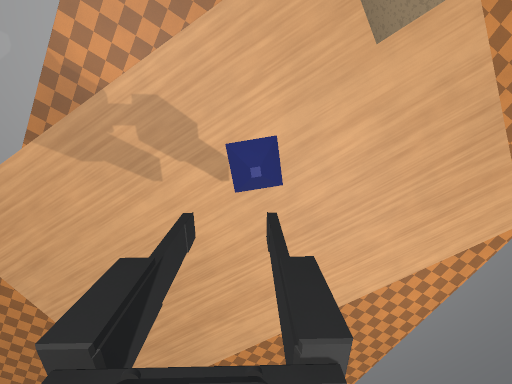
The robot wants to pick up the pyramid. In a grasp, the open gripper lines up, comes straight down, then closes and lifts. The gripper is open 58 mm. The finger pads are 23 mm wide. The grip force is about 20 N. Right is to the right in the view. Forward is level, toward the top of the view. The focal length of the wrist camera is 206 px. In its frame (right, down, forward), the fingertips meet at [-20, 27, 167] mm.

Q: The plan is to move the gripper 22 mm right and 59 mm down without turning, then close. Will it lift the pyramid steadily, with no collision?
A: No

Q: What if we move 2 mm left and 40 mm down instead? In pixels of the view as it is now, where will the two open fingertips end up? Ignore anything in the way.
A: [202, 206] and [261, 206]

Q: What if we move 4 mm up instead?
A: [193, 227] and [266, 227]

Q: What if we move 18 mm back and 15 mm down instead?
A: [200, 235] and [265, 235]

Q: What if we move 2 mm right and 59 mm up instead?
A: [169, 276] and [277, 275]
